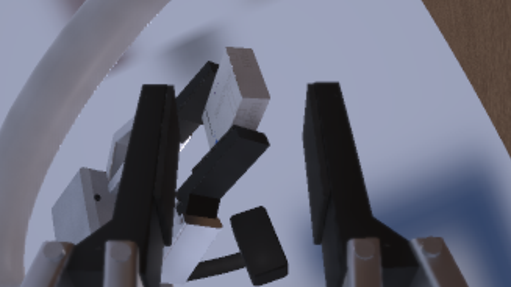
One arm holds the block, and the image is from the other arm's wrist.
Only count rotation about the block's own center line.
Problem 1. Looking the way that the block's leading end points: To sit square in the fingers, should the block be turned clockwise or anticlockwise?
clockwise
